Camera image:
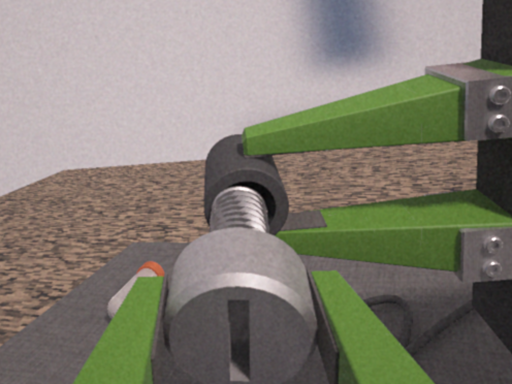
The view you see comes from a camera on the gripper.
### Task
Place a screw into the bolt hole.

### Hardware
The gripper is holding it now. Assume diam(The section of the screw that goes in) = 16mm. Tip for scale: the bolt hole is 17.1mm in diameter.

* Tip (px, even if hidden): (238, 209)
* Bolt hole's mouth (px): (246, 208)
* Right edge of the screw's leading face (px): (264, 206)
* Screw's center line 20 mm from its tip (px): (239, 256)
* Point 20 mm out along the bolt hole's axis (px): (253, 246)
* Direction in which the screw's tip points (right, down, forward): [0.06, -0.35, 0.94]
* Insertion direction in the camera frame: [0.00, -0.23, 0.97]
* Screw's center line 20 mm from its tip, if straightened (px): (244, 247)
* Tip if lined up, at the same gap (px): (246, 210)
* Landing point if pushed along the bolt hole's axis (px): (238, 207)
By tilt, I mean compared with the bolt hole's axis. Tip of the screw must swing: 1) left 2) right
1
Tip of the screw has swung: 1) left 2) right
2
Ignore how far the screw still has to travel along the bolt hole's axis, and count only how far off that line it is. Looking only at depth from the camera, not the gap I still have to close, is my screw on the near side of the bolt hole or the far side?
It's on the near side.
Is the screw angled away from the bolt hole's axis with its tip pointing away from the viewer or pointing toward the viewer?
Toward
